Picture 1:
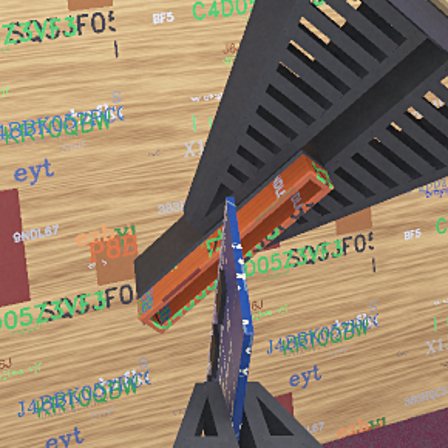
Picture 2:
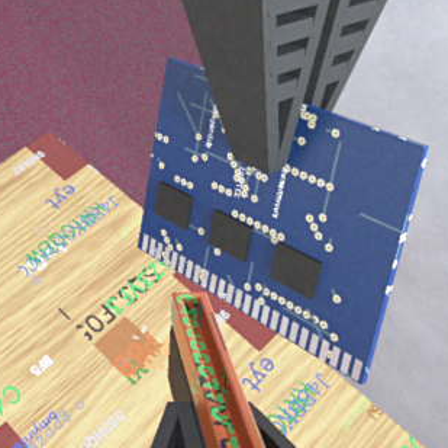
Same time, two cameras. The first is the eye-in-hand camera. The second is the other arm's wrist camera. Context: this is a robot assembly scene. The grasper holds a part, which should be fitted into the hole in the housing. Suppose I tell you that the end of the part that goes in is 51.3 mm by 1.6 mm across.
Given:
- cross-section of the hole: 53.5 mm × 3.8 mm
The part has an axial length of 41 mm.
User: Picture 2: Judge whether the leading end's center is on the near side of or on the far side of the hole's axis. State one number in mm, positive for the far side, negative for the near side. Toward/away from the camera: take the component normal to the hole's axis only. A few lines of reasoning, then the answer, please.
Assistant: Picture 2: leading end at [237, 307], hole at [217, 373]
Picture 1: leading end at [218, 295], hole at [231, 258]
Let g be the gap along the axis, d the offset away from picture 2's camera, and s the offset to the right in picture 2
s ≈ 2.6 mm
In picture 2 it looks 12.1 mm out along the axis: 0.81 g + 0.58 d - 0.01 s = 12.1
In picture 1 it looks -4.6 mm across the axis (right is positive): -0.94 d - 0.34 s = -4.6
Solving: g = 12.1 mm, d = 4.0 mm
So: +4.0
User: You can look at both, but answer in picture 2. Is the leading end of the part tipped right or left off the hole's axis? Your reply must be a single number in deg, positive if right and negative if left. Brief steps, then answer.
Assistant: Leading end at [237, 307]
20 mm back along its center line: [257, 209]
If it were straight, that would be at [245, 208]
The difference has a component of 11.5 px right
At about 5.82 px/mm, that's 11.5 / 5.82 = 2.0 mm
Its tail end leans asin(2.0 / 20) = 6° that way, so its leading end points left
So: -6
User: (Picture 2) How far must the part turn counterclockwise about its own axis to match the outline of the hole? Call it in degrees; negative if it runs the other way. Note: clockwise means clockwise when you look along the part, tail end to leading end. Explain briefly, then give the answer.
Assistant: Across its leading end, its midline runs from [141, 248] to [360, 382]
Matched to the hole, that would run from [209, 243] to [276, 395]
So it's rolled about 38° counterclockwise
So: -38
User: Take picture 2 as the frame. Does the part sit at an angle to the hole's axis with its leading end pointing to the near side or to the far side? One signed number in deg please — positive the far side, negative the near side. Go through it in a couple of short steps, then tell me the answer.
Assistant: If it were straight, the part would be seen about 59° from end-on
It's seen about 61° from end-on
Its tail end leans 61 - 59 = 2° to the far side, so its leading end points to the near side
So: -2
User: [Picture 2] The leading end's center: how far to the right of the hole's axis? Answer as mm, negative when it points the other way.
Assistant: +2.6
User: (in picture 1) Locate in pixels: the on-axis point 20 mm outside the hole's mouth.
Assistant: [246, 320]
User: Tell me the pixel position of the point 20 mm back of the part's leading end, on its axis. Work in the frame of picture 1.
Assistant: [225, 360]
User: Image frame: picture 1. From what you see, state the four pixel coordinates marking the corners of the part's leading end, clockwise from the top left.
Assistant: [225, 198], [233, 199], [212, 381], [205, 380]
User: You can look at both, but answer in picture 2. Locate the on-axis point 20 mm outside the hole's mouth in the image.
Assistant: [225, 278]
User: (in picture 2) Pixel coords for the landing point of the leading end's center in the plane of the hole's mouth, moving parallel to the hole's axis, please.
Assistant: [232, 362]
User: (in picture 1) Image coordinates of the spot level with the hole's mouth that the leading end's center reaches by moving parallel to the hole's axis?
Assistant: [211, 258]
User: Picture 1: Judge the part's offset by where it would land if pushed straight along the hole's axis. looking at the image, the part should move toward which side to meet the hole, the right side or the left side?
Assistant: the right side
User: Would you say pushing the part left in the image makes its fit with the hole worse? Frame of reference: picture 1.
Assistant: Yes
